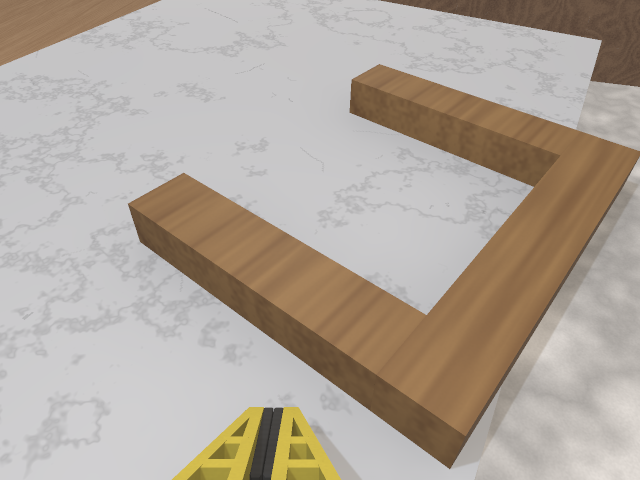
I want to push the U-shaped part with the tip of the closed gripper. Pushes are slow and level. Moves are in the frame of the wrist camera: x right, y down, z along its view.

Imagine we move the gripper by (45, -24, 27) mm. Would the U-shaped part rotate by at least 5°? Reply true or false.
true

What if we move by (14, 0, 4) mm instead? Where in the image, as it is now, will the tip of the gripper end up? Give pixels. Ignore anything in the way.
(329, 413)
